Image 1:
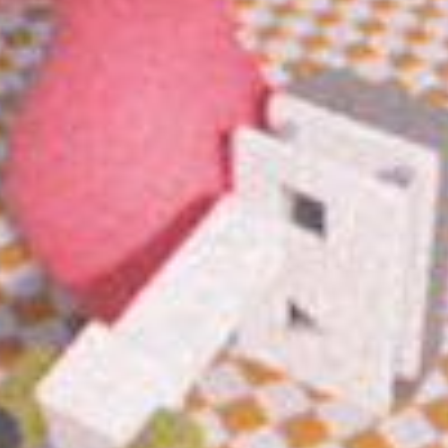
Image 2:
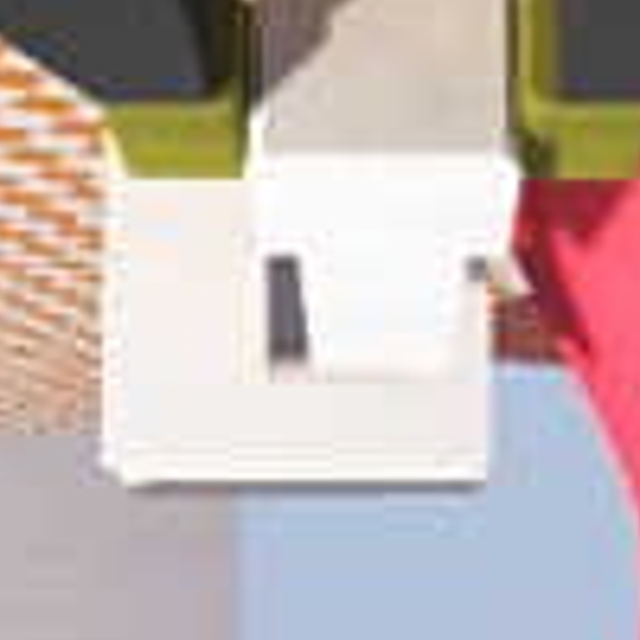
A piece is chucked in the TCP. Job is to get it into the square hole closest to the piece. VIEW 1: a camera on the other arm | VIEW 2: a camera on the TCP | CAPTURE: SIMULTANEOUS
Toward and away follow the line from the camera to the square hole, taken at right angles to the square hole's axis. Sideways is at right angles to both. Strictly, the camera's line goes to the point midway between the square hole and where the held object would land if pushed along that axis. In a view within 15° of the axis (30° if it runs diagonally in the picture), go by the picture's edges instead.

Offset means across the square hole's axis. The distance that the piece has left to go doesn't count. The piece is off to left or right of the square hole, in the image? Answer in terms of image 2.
Right

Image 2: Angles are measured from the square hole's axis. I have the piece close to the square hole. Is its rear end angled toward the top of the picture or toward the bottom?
Top

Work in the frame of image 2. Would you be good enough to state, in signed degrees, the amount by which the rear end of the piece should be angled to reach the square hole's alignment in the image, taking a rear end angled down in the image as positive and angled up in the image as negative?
+7.3°

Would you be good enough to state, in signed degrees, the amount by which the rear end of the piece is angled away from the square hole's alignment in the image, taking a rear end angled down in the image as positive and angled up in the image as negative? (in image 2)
-7.3°
